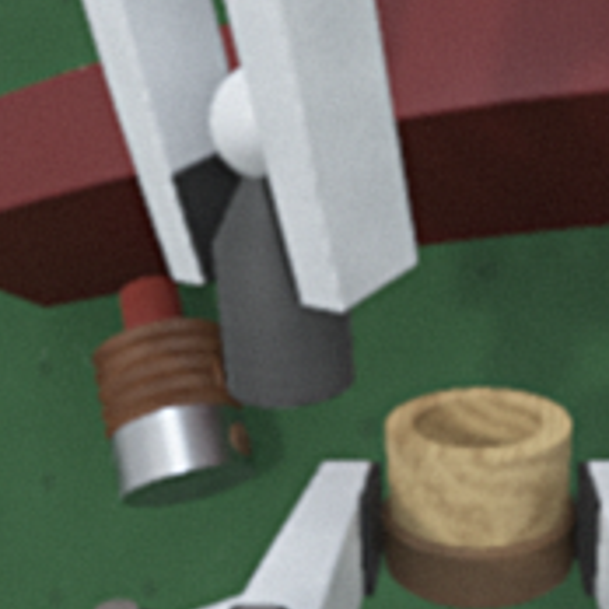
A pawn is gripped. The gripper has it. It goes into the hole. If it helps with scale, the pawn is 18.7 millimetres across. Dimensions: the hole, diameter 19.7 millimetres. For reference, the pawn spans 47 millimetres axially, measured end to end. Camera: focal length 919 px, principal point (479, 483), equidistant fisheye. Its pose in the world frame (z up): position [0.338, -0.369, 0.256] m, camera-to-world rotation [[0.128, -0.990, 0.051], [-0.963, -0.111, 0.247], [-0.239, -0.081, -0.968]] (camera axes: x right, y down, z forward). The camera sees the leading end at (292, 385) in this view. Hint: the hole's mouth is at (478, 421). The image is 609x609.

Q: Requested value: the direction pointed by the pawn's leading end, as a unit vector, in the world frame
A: [-0.86, 0.00, -0.51]

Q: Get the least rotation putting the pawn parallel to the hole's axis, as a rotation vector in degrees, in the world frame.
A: [0, 0, 0]

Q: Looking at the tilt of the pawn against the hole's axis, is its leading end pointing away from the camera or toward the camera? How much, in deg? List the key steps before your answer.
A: Leading end at (292, 385)
10 mm back along its center line: (286, 320)
If it were straight, that would be at (286, 320)
The difference has a component of 0.0 px toward the camera
At about 2.03 px/mm, that's 0.0 / 2.03 = 0.0 mm
Its back end leans asin(0.0 / 10) = 0° that way
Answer: 0°

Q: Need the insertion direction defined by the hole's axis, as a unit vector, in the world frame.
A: [-0.86, 0.00, -0.51]
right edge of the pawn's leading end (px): (352, 381)
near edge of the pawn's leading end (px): (287, 407)
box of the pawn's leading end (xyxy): [232, 365, 351, 407]
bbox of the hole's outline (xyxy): [412, 397, 543, 448]
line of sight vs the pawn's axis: 70°
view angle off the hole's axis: 67°
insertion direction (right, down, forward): [0.01, 0.89, 0.45]
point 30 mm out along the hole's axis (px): (475, 222)

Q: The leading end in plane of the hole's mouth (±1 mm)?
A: no
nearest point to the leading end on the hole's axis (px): (477, 377)
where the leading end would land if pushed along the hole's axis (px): (296, 429)
